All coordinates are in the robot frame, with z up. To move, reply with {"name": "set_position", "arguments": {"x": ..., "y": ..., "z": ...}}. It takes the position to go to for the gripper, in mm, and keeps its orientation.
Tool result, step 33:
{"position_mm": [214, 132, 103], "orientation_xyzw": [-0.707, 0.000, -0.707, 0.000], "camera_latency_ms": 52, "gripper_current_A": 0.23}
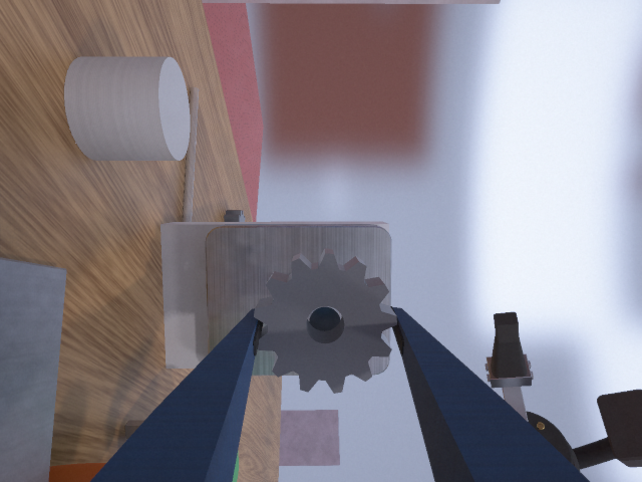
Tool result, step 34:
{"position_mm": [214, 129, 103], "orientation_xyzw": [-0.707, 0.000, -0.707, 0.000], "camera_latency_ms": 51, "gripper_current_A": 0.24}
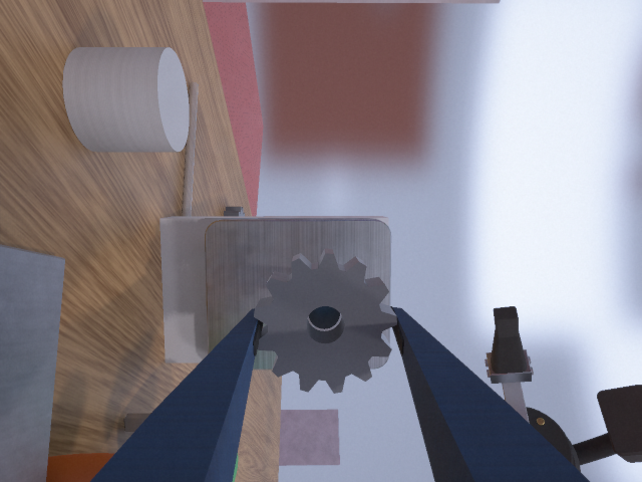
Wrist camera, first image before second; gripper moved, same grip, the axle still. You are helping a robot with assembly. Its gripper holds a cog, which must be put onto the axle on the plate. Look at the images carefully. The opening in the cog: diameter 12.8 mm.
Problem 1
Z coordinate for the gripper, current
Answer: 103 mm
